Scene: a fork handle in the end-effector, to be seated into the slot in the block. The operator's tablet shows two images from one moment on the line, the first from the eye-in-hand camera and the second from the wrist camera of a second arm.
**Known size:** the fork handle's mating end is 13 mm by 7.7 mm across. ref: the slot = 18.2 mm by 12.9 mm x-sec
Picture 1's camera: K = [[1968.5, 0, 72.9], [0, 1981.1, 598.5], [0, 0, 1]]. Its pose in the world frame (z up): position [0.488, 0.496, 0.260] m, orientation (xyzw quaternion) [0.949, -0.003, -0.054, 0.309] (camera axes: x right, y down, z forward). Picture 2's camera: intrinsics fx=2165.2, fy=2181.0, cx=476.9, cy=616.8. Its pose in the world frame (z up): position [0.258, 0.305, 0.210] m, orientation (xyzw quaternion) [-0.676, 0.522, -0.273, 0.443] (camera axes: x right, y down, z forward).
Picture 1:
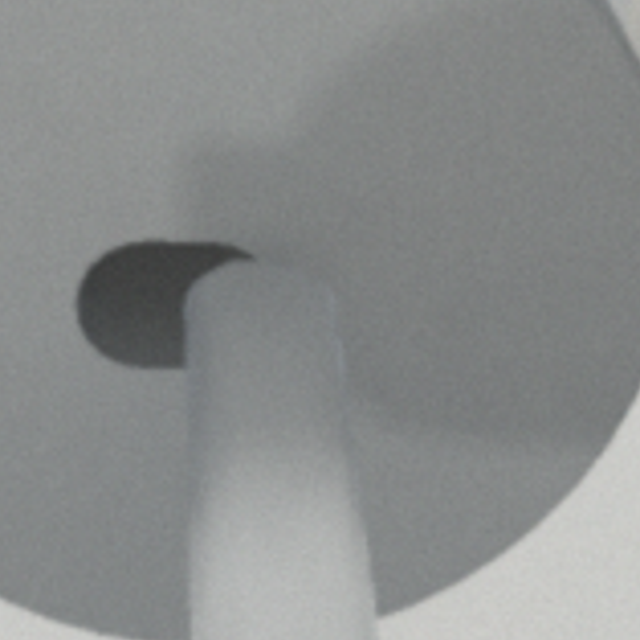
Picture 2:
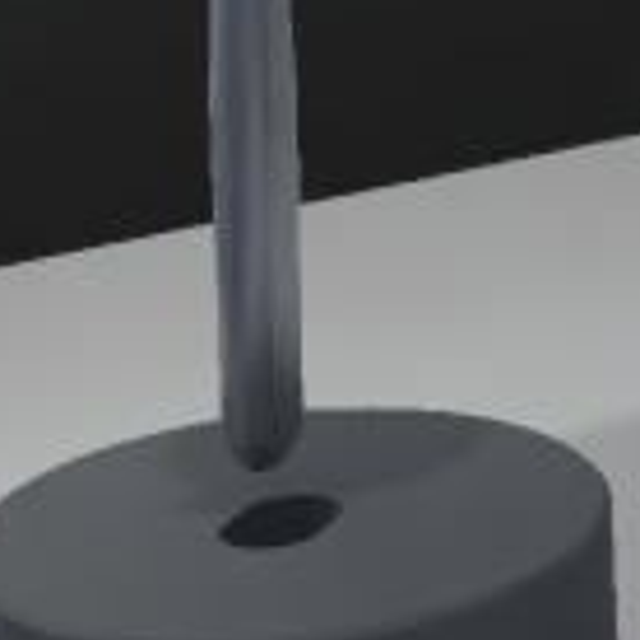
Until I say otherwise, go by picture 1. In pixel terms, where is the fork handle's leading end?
[258, 283]
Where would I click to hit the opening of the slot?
[175, 306]
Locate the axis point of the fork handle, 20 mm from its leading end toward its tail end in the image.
[268, 421]
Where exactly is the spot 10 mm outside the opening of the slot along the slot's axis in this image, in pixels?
[177, 361]
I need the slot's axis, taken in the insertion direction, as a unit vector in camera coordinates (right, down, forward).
[0.03, -0.59, 0.81]
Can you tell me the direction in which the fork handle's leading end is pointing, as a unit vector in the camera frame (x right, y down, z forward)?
[0.03, -0.66, 0.75]
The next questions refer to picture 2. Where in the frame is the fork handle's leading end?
[264, 460]
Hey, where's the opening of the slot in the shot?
[280, 521]
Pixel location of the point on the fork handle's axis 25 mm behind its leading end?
[258, 265]
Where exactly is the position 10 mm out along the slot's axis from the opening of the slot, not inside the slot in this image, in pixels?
[272, 443]
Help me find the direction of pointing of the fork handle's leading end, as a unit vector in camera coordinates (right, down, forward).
[-0.01, 0.90, 0.43]
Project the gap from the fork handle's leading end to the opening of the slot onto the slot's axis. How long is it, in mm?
5.2 mm
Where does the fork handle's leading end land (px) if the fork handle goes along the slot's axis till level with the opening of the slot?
[268, 498]
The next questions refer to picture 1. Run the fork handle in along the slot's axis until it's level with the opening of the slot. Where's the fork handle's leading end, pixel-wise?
[255, 256]
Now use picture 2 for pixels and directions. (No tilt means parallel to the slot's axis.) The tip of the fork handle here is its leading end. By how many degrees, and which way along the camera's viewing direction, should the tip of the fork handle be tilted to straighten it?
2° toward the camera
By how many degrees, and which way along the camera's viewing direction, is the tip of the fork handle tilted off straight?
2° away from the camera
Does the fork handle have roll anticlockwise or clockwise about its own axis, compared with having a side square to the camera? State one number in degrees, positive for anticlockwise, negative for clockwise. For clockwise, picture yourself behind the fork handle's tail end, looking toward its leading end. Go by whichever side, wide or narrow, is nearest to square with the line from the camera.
-28
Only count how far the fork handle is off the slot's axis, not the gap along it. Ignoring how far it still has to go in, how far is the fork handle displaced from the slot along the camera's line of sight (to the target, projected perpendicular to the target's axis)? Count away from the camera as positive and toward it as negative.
+8.5 mm
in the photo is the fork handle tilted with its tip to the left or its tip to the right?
left
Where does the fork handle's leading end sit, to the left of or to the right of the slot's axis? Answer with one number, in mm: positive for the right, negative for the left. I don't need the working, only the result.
-1.2
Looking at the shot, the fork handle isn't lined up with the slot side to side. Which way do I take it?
Right
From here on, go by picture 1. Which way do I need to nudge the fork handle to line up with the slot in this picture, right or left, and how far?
Left, 7.4 mm
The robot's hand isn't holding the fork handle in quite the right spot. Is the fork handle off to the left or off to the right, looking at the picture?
It's off to the right.
